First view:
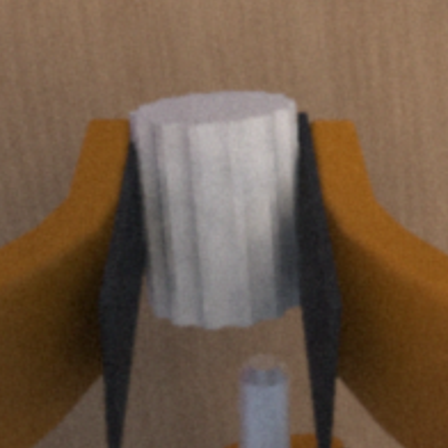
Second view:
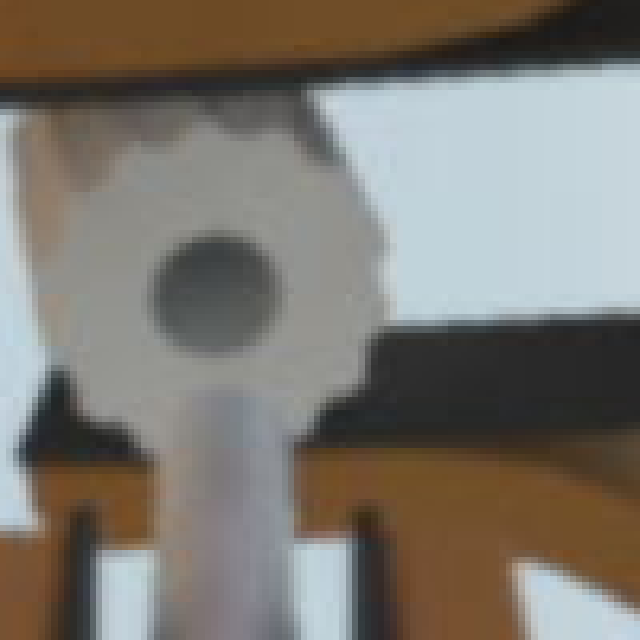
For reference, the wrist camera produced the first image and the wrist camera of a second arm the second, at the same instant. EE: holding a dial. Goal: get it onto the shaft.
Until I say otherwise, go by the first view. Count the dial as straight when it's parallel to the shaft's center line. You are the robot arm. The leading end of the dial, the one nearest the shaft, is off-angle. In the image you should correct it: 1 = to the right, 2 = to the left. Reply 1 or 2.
2
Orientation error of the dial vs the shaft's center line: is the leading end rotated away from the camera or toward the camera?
toward
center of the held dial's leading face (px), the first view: [227, 296]
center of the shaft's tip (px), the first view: [263, 362]
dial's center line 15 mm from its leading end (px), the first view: [215, 151]
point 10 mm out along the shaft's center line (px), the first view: [262, 275]
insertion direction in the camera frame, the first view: [0.03, 0.93, 0.38]
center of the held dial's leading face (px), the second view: [216, 296]
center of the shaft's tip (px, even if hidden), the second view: [224, 438]
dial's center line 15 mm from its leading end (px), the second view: [176, 182]
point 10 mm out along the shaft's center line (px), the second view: [224, 354]
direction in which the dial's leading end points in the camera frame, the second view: [0.13, 0.48, -0.87]
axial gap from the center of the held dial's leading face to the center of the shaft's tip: 7.7 mm
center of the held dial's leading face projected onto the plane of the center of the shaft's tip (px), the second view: [215, 359]
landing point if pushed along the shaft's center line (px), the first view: [229, 362]
